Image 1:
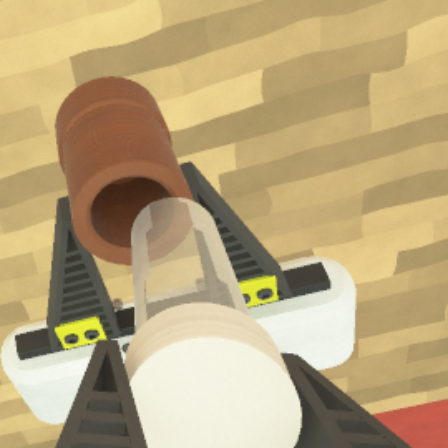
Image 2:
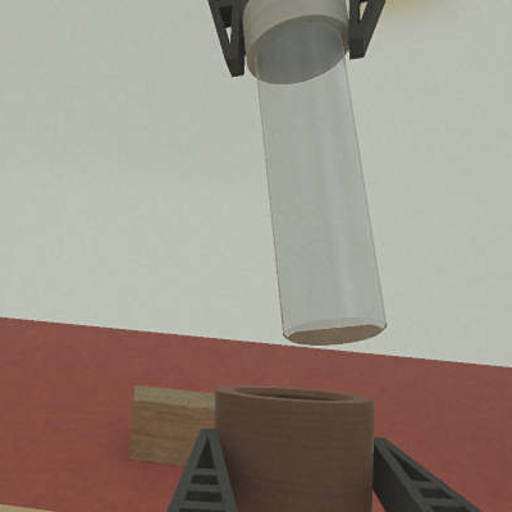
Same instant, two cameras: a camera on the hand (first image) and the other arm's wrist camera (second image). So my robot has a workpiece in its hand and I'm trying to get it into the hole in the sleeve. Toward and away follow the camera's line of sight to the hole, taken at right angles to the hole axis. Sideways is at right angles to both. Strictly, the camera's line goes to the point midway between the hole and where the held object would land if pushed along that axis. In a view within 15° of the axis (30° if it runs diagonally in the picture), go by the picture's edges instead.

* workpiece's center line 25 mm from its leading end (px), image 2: (321, 240)
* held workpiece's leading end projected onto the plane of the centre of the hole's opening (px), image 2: (332, 395)
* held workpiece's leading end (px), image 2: (334, 335)
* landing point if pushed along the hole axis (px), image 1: (164, 210)
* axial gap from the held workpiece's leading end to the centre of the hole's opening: 14.8 mm
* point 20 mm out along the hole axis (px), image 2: (294, 312)
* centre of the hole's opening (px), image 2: (291, 393)
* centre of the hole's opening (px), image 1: (132, 215)
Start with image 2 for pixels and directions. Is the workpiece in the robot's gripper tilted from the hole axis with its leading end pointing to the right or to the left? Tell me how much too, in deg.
8 deg right
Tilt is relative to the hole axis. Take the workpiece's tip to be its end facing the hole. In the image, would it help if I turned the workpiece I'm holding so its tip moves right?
No
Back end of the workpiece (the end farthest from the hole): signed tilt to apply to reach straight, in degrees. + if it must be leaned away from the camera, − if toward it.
-14°
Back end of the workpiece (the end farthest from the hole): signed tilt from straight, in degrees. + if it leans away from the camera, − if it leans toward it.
14°
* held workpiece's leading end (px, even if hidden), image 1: (173, 235)
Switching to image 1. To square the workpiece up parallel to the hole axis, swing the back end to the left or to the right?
right
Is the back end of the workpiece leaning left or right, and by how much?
Left, 3°
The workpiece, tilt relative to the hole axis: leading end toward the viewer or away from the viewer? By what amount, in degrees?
15 deg away
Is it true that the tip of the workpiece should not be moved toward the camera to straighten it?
No
